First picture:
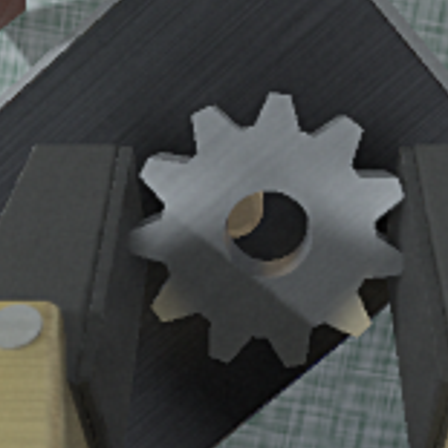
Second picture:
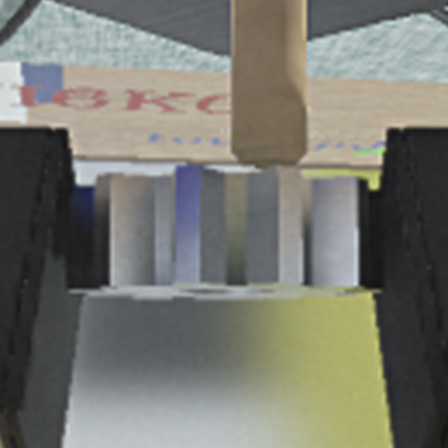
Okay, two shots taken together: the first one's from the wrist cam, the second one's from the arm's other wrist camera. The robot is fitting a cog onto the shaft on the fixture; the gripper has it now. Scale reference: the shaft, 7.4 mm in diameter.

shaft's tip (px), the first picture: (232,208)
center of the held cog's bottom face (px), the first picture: (267,221)
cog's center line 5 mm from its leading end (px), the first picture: (268,228)
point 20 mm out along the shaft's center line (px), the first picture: (223,234)
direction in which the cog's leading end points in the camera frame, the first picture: [0.00, -0.16, 0.99]
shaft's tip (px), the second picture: (269,164)
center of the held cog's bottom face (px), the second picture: (225,192)
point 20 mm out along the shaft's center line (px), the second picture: (270,371)
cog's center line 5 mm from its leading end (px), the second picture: (225,244)
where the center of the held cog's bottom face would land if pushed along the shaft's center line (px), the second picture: (225,161)
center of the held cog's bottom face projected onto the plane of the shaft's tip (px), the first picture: (267,218)
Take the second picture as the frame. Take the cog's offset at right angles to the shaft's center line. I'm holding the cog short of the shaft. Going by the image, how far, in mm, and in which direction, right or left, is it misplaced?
4.3 mm, left
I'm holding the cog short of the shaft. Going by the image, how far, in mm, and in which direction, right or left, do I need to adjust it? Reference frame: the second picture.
4.3 mm, right
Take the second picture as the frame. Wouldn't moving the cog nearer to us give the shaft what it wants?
No
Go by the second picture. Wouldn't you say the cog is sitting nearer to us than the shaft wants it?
Yes
